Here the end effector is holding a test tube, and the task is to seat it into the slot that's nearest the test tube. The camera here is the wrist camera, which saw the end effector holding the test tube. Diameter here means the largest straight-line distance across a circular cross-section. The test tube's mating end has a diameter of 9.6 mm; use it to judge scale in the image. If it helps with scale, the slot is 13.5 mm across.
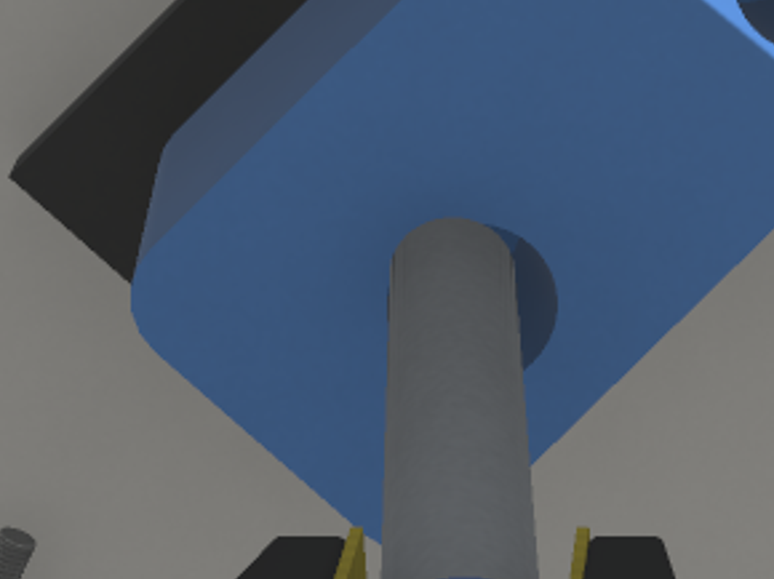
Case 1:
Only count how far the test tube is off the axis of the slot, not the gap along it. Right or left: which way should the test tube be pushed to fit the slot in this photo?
It should be pushed to the right.

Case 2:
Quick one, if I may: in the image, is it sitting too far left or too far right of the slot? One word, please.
left

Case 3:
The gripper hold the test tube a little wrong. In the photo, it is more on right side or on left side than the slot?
Left side

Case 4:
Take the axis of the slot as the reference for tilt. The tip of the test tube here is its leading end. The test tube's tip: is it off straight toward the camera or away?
Toward, by 10°.

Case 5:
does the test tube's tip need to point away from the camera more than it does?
yes

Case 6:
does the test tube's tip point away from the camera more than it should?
no

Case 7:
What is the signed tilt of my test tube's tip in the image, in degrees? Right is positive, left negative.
6°

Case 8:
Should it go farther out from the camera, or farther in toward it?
Farther out from the camera, 4 mm.
